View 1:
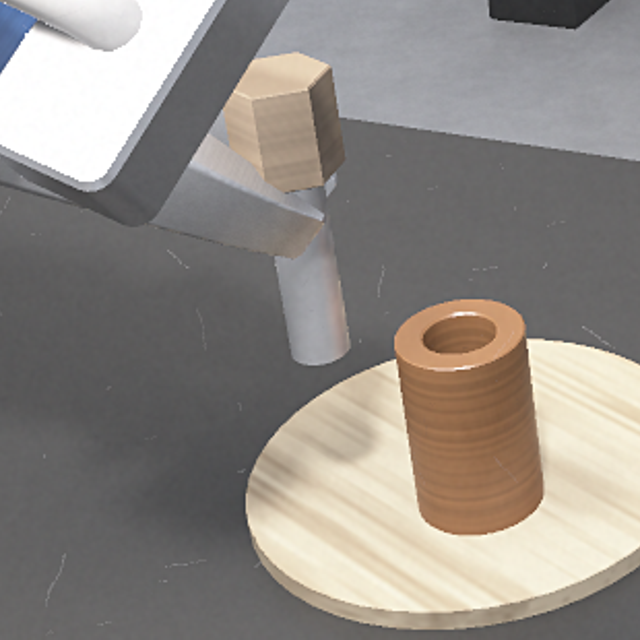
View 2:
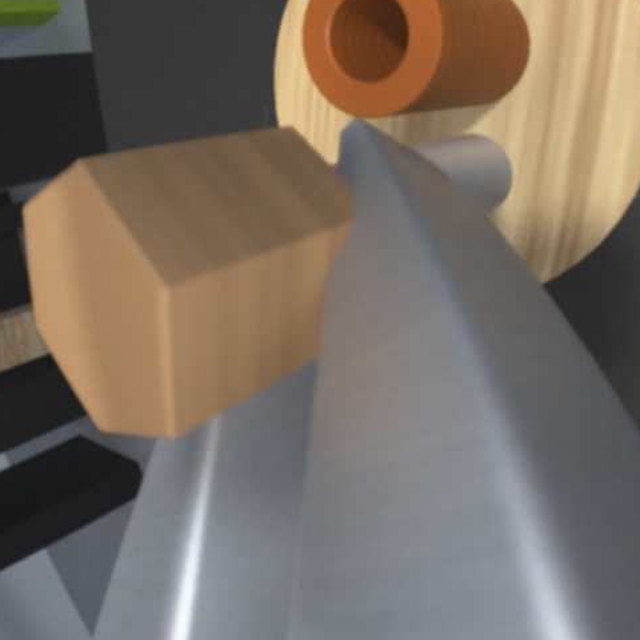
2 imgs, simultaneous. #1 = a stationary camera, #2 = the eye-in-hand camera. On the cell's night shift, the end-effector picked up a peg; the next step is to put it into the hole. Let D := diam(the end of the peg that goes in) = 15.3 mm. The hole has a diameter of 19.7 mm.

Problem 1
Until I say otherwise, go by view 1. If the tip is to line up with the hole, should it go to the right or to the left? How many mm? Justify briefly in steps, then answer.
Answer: Tip at (320, 349), hole at (459, 332)
Gap along the axis ≈ 0.1 mm
Pushed straight in, it lands at (321, 349)
Its miss has a component of 139.5 px to the left
Scale that way ≈ 3.86 px/mm
Offset = 139.5 / 3.86 = 36.1 mm
So: Right, 36.1 mm
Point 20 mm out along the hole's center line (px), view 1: (450, 267)
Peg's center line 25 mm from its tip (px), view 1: (307, 266)
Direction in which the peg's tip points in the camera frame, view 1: [0.06, 0.91, 0.40]
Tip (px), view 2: (474, 174)
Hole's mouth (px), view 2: (365, 35)
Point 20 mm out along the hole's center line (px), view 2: (301, 31)
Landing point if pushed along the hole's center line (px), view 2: (475, 174)
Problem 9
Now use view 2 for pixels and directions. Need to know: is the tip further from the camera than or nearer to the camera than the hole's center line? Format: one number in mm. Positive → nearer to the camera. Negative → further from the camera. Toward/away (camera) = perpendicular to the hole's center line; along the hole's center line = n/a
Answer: 21.6
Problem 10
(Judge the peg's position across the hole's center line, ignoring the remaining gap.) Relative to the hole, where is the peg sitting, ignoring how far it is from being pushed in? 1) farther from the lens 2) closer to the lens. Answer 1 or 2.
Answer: 2
